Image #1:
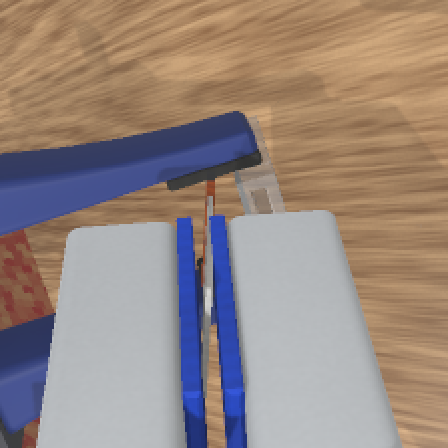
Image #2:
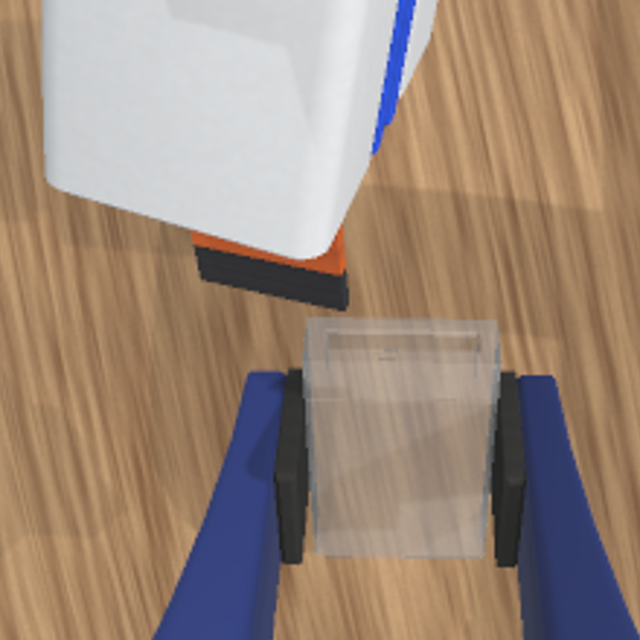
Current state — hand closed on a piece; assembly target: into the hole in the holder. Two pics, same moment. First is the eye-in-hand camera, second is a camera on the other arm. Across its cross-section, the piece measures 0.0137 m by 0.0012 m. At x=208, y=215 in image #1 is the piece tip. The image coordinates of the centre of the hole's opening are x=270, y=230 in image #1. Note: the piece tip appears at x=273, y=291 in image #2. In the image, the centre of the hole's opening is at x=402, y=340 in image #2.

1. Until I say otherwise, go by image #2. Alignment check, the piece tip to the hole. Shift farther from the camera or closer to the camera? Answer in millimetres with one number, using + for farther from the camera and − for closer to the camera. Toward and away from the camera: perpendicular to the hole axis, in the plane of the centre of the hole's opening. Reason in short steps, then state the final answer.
Image #2: tip at x=273, y=291, hole at x=402, y=340
Image #1: tip at x=208, y=215, hole at x=270, y=230
Let g be the gap along the axis, d the offset away from image #2's camera, and s the offset to the right in image #2
s ≈ -11.6 mm
In image #2 it looks 4.0 mm out along the axis: 0.75 g + 0.66 d + 0.04 s = 4.0
In image #1 it looks -8.3 mm across the axis (right is positive): 0.99 d + 0.1 s = -8.3
Solving: g = 12.3 mm, d = -7.2 mm
So: 7.2
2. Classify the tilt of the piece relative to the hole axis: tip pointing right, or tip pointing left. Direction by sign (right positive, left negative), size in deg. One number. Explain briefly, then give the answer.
Tip at x=273, y=291
10 mm back along its center line: x=259, y=198
If it were straight, that would be at x=266, y=194
The difference has a component of 7.1 px left
At about 12.38 px/mm, that's 7.1 / 12.38 = 0.6 mm
Its back end leans asin(0.6 / 10) = 3° that way, so its tip points right
So: 3
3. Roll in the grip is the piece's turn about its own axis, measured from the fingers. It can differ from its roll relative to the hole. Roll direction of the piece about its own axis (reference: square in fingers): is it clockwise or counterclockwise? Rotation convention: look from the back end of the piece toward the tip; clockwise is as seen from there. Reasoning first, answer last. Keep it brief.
Across its tip, its midline runs from x=203, y=275 to x=347, y=307
Square in the fingers, that would run from x=199, y=281 to x=350, y=301
So it's rolled about 6° clockwise
So: clockwise
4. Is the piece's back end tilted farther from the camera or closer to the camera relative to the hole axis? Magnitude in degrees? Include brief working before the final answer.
If it were straight, the piece would be seen about 51° from end-on
It's seen about 49° from end-on
Its back end leans 51 - 49 = 2° closer to the camera, so its tip points farther from the camera
So: closer, 2°
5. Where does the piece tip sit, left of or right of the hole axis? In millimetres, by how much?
left, 11.6 mm
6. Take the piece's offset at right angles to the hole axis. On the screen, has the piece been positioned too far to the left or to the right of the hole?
It has been positioned too far to the left.
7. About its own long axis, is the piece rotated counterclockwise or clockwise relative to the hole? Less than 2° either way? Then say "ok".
clockwise
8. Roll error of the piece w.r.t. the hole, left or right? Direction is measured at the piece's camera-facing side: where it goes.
left
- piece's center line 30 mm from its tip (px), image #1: x=206, y=309
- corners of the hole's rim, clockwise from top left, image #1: x=252, y=192, x=265, y=188, x=289, y=266, x=276, y=270
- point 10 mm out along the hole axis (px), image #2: x=403, y=258
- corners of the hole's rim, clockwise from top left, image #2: x=326, y=331, x=477, y=333, x=478, y=348, x=325, y=346
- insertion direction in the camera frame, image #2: [-0.02, 0.81, 0.58]
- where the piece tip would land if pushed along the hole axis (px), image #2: x=281, y=394
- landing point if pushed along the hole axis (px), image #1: x=204, y=184
